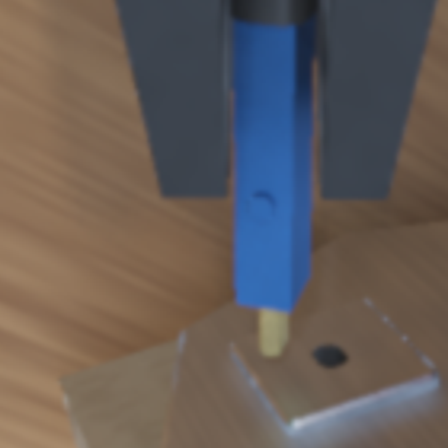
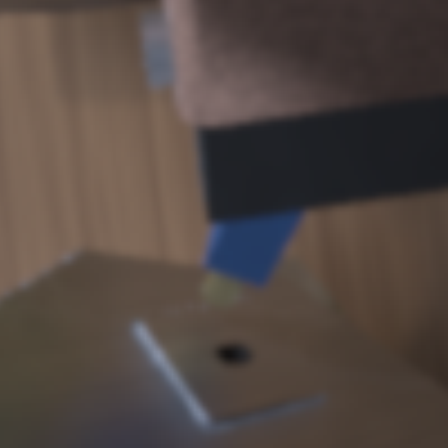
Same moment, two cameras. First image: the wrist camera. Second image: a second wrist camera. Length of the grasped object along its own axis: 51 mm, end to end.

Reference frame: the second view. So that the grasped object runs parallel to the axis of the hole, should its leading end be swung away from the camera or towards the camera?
Towards
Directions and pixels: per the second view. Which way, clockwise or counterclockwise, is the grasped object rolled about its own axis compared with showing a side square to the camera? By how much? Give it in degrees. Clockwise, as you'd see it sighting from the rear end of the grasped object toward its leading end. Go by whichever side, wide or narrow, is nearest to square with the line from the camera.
Unclear from this view: probably between 2° clockwise and 43° counterclockwise. A closer look or another angle would help.
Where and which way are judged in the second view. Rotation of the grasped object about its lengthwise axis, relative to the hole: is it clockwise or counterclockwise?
Clockwise
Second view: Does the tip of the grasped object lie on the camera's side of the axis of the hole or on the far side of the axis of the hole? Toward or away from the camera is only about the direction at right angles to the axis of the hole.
Far side
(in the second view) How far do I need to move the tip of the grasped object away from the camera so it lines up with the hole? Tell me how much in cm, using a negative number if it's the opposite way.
-0.4
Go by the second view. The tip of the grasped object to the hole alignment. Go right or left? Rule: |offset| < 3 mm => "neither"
Right
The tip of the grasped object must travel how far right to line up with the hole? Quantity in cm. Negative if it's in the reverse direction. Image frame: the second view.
+0.4
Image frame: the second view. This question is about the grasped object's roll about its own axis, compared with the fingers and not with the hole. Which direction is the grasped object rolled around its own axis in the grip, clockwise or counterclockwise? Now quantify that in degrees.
Unclear from this view: somewhere between 27° clockwise and 1° counterclockwise. A closer look or another angle would help.
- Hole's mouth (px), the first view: (329, 355)
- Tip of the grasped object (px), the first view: (273, 347)
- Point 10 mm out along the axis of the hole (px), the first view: (316, 269)
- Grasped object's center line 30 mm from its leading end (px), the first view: (274, 61)
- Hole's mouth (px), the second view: (234, 354)
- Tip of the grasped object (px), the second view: (216, 298)
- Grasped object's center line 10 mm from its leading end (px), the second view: (247, 239)
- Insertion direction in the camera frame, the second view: [-0.34, 0.76, 0.56]
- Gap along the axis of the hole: 0.3 cm
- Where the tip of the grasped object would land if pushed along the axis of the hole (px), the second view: (207, 318)
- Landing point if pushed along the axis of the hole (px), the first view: (277, 373)
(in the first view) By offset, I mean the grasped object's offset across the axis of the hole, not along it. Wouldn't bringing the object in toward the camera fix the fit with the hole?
No
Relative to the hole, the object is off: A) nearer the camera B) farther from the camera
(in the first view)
A
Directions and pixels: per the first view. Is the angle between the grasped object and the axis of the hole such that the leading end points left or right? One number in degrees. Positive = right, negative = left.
-9
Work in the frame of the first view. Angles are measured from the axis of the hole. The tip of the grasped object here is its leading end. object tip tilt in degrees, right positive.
-9
